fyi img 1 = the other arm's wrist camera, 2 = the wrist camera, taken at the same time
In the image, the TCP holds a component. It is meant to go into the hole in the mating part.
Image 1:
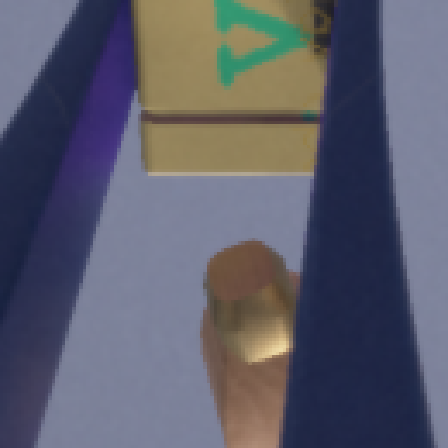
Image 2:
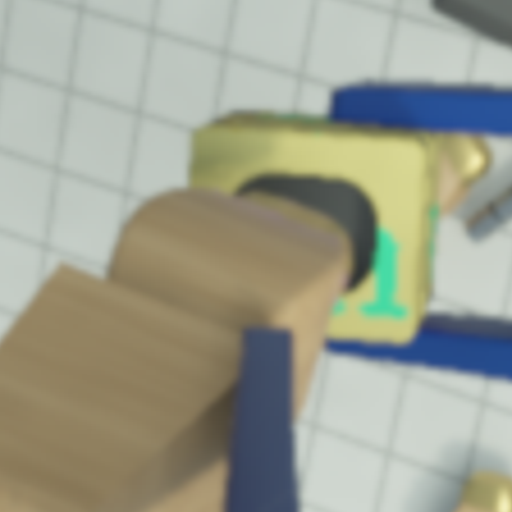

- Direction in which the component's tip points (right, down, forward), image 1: [-0.23, -0.81, -0.53]

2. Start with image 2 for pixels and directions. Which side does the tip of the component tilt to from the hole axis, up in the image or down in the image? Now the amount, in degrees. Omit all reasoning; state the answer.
Up, 13 degrees

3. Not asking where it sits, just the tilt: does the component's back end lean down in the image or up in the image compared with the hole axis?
Down
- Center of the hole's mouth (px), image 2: [301, 234]
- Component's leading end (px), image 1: [240, 270]
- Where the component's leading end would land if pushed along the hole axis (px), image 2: [321, 217]
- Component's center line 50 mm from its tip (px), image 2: [85, 451]
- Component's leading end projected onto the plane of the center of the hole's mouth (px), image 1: [233, 135]
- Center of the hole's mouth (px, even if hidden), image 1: [253, 127]
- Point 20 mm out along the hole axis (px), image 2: [272, 262]

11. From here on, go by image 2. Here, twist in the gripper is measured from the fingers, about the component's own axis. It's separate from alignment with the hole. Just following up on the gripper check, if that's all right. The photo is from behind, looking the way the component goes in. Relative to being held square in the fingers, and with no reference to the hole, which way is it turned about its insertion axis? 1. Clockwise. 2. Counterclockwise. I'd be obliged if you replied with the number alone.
1

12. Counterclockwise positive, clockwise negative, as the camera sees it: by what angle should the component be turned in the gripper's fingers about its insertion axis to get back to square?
16°

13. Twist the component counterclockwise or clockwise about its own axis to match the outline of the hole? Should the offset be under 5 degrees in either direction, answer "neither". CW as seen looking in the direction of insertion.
Counterclockwise
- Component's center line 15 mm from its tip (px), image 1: [275, 357]

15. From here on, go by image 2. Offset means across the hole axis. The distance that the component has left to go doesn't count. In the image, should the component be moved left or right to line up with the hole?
Left
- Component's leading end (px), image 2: [296, 241]

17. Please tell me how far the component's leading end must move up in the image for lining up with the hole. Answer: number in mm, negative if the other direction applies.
-2.0
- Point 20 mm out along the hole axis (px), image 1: [260, 275]

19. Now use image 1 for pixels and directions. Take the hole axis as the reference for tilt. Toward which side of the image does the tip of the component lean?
Left

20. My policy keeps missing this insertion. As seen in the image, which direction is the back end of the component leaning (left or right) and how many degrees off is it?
Right, 15 degrees

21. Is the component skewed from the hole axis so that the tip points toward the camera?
Yes

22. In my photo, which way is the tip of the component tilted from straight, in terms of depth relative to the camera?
Toward the camera

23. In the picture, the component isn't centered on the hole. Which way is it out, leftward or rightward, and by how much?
Leftward, 2.3 mm
